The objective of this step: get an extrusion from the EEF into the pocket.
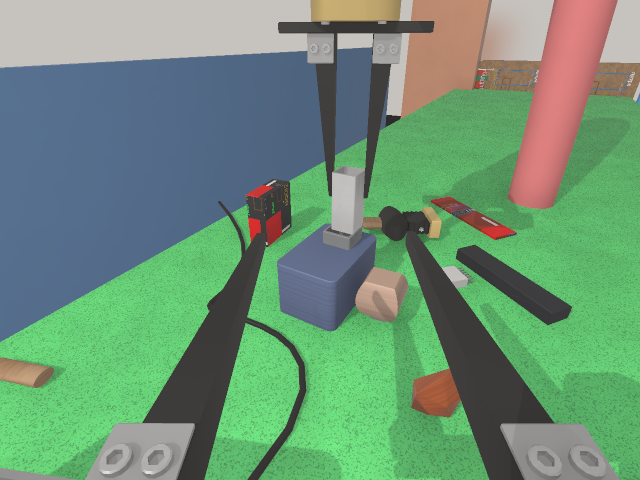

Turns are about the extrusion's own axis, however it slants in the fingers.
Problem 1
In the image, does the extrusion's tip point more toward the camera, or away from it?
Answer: away

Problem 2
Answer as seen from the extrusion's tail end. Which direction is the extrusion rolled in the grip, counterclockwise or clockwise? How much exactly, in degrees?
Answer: 21° clockwise

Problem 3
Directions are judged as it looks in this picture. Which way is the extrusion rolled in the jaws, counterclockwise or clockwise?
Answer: clockwise
